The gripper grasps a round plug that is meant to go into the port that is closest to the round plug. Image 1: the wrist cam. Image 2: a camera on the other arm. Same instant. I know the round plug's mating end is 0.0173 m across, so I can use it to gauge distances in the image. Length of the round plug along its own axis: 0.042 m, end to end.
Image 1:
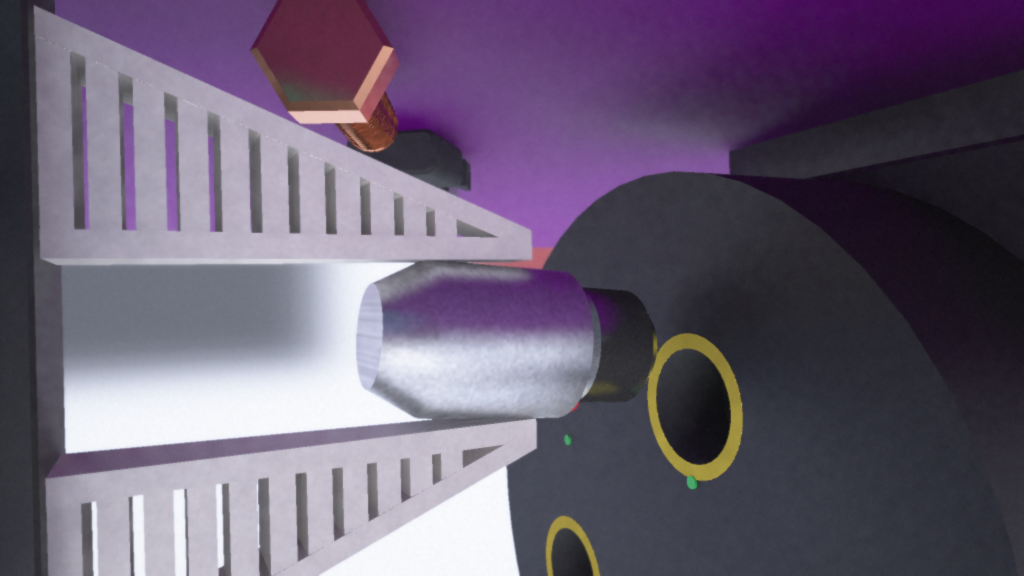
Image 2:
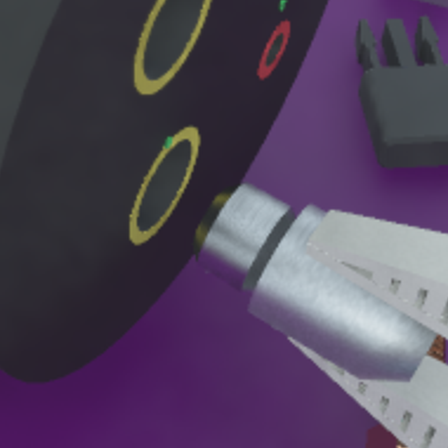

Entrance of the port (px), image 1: [691, 406]
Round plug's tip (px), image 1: [633, 346]
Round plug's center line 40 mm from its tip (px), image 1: [382, 336]
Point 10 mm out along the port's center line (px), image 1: [636, 412]
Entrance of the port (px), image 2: [164, 185]
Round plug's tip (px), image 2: [210, 217]
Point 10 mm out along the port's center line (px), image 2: [215, 212]
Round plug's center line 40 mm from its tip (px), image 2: [419, 339]
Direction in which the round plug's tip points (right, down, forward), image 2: [-0.80, -0.47, 0.37]
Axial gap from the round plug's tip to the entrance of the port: 6.9 mm
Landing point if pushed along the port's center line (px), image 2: [177, 199]
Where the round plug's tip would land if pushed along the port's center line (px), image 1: [669, 344]

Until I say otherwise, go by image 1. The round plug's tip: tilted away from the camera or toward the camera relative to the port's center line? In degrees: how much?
Away, 1°

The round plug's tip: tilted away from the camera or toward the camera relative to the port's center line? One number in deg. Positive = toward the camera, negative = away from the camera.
-1

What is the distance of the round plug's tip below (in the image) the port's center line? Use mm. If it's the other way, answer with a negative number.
-9.9

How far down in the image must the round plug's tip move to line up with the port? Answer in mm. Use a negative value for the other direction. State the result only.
9.9

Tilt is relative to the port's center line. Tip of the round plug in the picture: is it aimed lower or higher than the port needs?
lower

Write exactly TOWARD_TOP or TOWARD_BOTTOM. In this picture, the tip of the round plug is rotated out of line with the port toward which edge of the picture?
TOWARD_BOTTOM

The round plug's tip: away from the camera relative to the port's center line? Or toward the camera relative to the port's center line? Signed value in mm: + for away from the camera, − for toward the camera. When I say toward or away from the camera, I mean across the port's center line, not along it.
3.5

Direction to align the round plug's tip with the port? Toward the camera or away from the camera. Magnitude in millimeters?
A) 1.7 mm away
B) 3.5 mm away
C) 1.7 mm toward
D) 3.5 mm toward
D

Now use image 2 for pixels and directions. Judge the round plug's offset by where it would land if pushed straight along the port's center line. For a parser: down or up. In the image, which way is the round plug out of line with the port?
down

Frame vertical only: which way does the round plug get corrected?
Toward the top

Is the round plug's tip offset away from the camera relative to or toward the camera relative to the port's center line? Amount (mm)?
Away, 10.4 mm

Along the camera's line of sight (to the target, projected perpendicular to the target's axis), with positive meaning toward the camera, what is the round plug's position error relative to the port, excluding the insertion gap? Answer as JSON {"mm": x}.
{"mm": -10.4}
